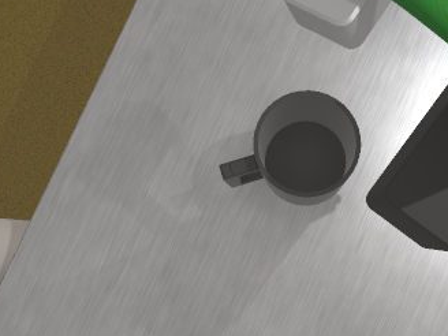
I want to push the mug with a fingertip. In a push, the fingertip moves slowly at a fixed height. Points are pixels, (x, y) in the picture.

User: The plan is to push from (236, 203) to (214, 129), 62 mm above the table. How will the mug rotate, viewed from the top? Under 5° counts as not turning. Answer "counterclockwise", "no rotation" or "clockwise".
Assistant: clockwise
